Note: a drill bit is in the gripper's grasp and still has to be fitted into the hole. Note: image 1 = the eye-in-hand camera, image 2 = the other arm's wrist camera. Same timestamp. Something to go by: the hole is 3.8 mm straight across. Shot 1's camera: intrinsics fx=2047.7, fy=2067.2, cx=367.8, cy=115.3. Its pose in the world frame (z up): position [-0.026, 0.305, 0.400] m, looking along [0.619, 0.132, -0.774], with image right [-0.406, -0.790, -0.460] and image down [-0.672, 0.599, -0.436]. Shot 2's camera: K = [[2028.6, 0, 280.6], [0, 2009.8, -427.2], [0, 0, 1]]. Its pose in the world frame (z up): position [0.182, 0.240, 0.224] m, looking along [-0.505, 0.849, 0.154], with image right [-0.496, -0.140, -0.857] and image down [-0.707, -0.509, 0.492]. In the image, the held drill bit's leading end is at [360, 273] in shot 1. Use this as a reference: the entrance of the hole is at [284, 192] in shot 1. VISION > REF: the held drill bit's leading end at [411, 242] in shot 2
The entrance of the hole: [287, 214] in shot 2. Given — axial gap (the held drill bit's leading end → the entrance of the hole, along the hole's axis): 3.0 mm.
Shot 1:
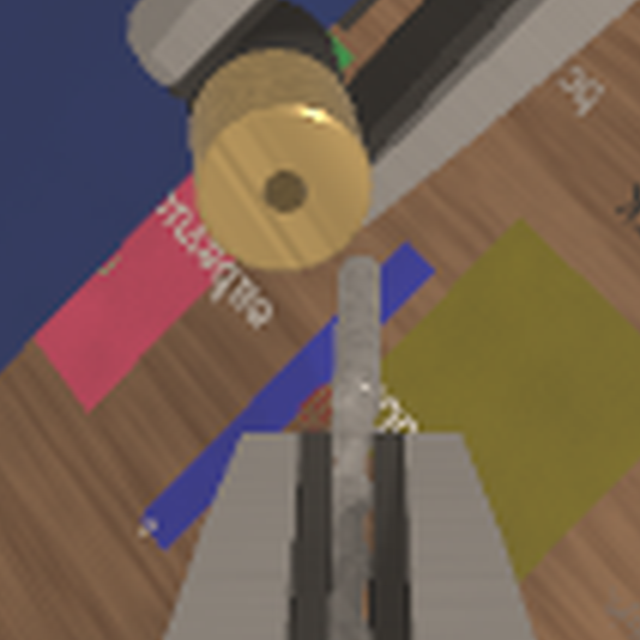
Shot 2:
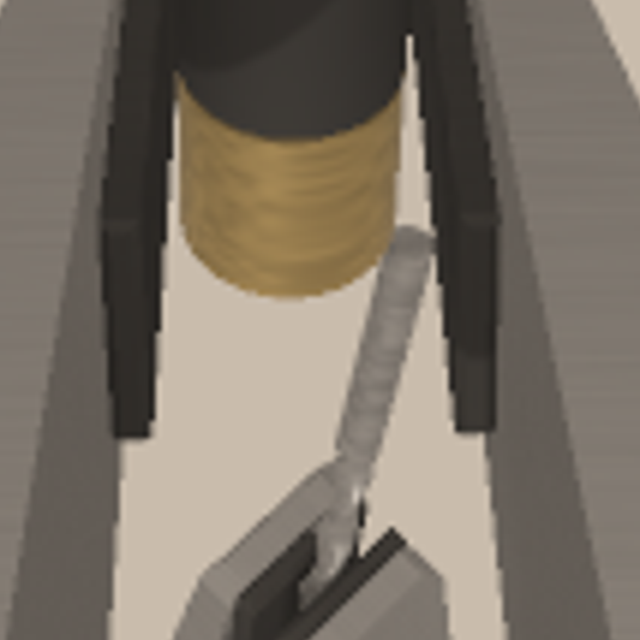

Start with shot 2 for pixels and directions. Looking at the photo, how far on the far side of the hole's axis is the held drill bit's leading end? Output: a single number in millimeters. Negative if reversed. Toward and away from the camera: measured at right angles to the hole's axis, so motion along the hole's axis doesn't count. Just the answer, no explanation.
+0.9
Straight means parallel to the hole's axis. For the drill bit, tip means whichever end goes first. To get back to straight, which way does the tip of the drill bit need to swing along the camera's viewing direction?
Away from the camera
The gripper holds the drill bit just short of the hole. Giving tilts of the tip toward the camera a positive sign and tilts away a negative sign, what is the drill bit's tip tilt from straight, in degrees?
+2.6°
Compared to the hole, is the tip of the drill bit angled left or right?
Right.
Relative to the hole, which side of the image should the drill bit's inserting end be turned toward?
Left
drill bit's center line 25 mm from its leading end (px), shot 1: [355, 406]
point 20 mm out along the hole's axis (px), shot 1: [304, 296]
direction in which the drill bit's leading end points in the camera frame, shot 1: [0.01, -0.31, 0.95]
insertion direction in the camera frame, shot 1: [-0.11, -0.35, 0.93]
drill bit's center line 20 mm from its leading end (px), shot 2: [366, 410]
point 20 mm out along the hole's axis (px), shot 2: [282, 400]
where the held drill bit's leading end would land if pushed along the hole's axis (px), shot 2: [413, 213]
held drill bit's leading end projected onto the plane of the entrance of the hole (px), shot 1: [356, 258]
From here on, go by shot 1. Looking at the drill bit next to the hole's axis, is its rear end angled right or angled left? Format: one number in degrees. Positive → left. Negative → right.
+6.3
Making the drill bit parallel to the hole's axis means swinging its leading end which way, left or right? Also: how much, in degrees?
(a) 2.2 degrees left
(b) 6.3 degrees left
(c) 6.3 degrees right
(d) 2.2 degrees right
b
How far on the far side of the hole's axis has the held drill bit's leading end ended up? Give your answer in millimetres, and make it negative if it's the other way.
+7.4
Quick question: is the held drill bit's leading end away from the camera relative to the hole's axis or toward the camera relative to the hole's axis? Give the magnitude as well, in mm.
away, 7.4 mm
